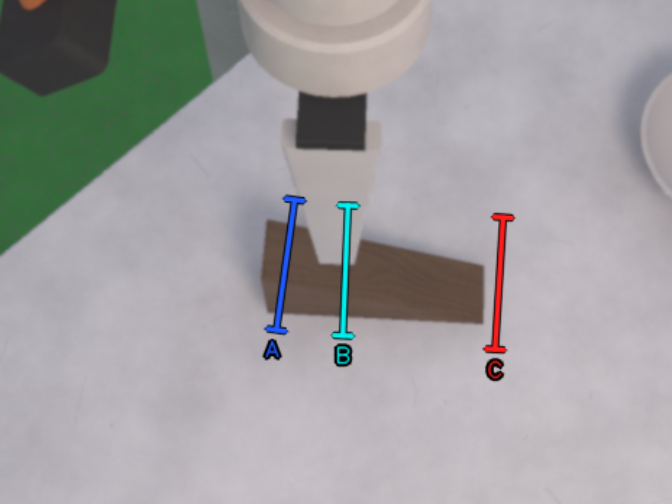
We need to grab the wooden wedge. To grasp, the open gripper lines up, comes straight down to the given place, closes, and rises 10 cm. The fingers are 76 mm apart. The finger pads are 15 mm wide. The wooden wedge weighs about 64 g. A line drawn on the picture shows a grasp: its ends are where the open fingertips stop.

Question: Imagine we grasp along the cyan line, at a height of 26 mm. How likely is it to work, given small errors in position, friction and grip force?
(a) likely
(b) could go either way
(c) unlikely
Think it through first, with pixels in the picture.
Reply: Open fingertips: [342, 335] and [348, 205]
Way in: clear.
The fingers overlap it by 10 mm from their tips.
Width at the pads: 33 mm
Once gripped, the pads press on it head-on.
Weight: about 64 g
Center of mass: [344, 277], 0 mm horizontally from the middle of where it's gripped
The pads can hold that.
Answer: a
